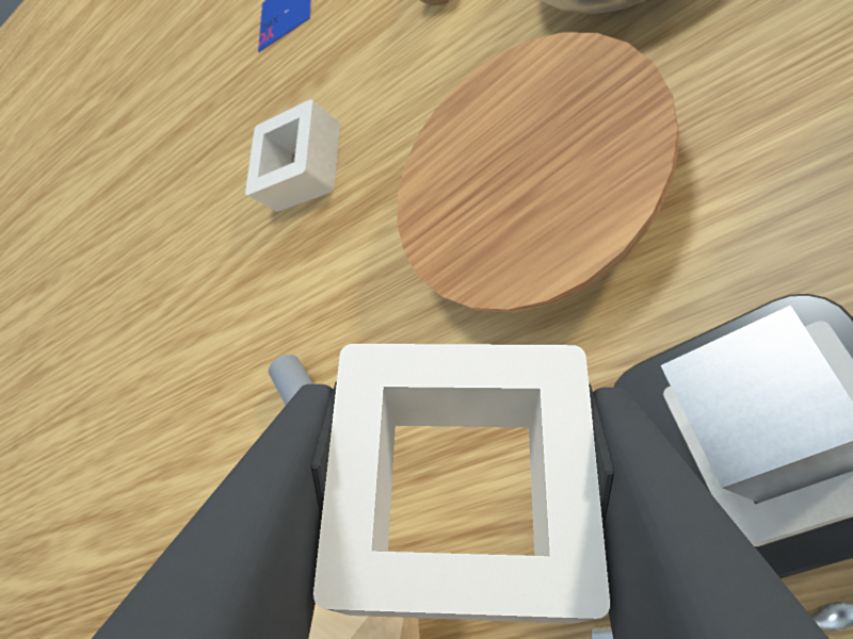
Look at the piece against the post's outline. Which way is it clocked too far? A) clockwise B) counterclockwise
A
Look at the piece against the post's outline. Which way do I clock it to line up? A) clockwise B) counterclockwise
B
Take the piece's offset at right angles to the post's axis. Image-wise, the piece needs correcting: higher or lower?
Higher
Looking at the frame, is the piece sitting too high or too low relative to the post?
Too low
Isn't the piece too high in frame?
No
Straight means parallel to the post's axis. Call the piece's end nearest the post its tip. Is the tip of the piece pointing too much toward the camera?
No
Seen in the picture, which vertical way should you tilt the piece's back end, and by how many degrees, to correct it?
Down, 20°
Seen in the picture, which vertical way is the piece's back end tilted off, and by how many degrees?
Up, 20°
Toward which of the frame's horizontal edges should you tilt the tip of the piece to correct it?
Toward the top edge
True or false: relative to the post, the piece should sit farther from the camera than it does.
False
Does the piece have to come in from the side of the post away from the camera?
Yes
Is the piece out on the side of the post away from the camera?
Yes
